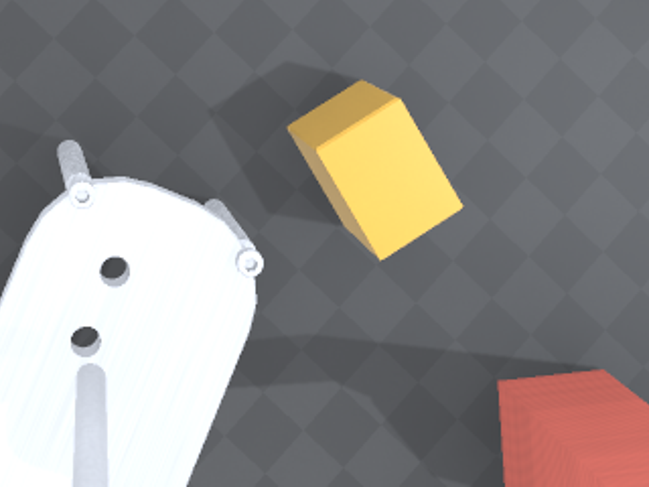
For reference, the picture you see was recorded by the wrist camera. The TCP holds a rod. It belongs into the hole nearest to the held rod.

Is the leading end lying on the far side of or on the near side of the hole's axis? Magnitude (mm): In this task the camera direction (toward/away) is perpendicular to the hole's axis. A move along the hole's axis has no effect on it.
Far side, 1 mm

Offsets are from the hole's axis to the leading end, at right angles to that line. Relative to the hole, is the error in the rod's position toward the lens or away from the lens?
Away from the lens
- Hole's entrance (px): (85, 341)
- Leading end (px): (91, 377)
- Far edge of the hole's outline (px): (88, 356)
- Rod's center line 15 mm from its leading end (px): (90, 443)
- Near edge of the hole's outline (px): (82, 326)
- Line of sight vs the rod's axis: 34°
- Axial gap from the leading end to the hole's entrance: 7 mm
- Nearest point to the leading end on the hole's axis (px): (91, 368)
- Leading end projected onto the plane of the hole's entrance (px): (85, 350)
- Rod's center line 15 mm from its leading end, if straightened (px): (104, 441)
